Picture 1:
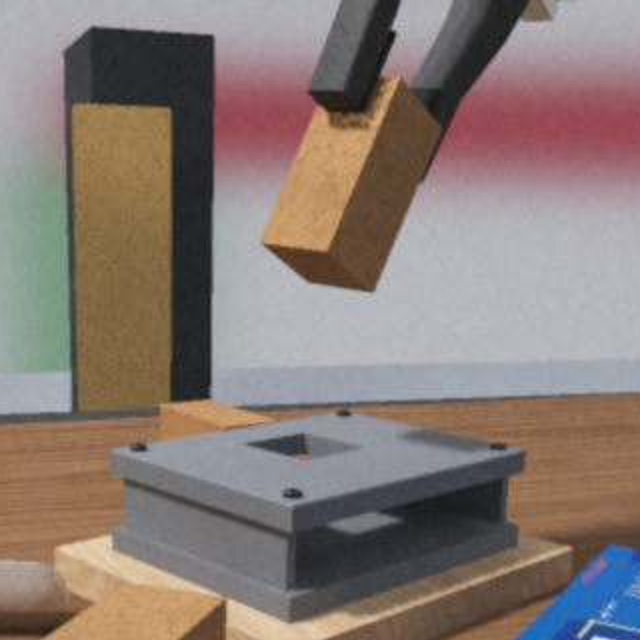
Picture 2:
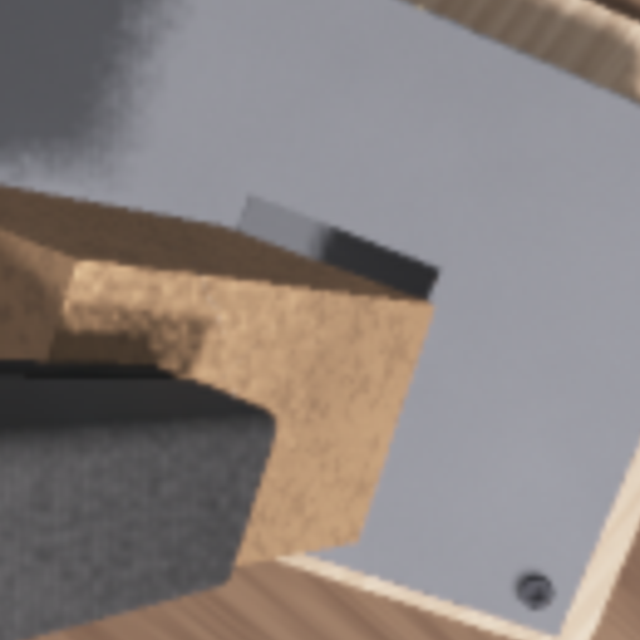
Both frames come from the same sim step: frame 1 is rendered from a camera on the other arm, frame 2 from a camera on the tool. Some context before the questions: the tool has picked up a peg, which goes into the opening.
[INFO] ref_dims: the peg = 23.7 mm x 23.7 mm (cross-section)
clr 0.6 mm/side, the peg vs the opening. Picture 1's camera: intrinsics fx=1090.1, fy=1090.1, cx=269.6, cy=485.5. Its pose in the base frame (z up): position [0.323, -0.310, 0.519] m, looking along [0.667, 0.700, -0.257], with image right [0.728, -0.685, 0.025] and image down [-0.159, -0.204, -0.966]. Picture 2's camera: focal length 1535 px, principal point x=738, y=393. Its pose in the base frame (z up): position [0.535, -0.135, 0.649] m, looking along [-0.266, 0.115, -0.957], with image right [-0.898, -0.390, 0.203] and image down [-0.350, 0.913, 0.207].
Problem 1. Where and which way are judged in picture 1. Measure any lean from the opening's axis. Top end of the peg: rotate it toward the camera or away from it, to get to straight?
Toward
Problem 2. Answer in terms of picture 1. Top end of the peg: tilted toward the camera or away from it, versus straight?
Away
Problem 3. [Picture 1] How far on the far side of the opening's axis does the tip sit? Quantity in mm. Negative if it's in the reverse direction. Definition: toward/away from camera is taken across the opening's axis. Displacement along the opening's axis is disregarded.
-2
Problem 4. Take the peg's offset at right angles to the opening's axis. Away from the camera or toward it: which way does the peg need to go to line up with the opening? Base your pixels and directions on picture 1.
away
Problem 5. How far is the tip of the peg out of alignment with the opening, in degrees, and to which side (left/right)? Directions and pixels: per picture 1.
20 degrees, left
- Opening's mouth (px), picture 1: x=304, y=445
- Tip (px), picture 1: x=316, y=268
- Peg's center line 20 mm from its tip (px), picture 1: x=345, y=200
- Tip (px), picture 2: x=290, y=382
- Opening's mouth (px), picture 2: x=311, y=323
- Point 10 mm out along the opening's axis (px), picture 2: x=306, y=336
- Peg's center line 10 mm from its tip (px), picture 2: x=229, y=381
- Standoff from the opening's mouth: 49 mm
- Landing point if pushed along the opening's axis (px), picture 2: x=319, y=304
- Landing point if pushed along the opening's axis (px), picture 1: x=310, y=447
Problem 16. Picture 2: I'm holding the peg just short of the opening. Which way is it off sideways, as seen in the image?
Right.
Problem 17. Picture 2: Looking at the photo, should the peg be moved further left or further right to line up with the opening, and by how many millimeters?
Further left, 1 mm
